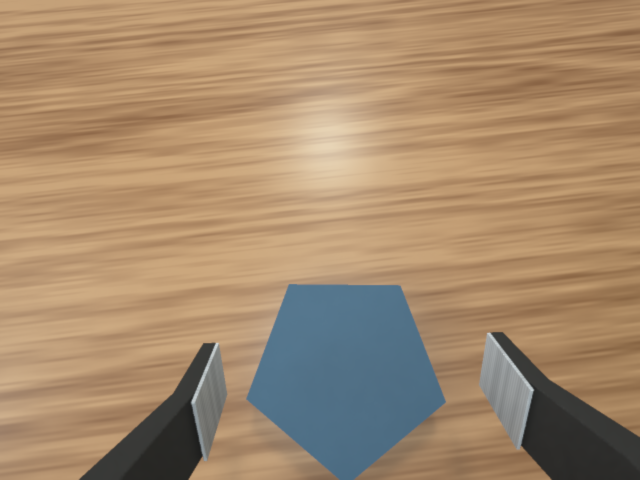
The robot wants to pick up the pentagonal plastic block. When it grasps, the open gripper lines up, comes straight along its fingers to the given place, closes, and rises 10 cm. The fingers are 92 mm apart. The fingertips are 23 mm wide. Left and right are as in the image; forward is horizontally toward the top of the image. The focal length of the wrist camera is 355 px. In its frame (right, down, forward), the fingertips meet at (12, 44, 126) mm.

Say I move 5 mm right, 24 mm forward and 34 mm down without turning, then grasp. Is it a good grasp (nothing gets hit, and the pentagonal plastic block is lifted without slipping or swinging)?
Yes
